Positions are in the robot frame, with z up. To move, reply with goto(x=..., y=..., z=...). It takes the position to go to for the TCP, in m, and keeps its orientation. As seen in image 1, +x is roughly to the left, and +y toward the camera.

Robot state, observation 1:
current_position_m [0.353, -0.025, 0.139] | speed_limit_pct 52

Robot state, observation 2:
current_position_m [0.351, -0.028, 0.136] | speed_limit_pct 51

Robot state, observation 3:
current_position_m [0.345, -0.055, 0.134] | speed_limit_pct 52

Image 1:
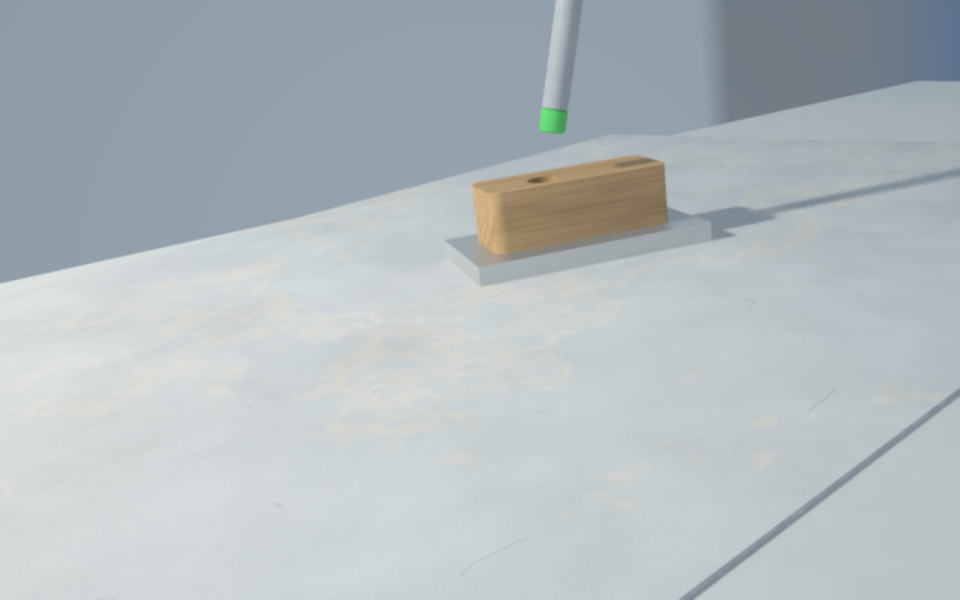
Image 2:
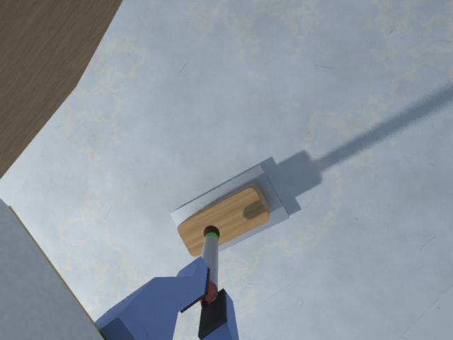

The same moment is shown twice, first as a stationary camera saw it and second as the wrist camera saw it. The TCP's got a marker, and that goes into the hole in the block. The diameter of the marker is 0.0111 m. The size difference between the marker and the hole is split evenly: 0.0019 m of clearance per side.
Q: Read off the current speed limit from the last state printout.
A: 52%

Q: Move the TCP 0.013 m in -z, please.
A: goto(x=0.345, y=-0.055, z=0.121)

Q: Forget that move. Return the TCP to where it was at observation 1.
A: goto(x=0.353, y=-0.025, z=0.139)
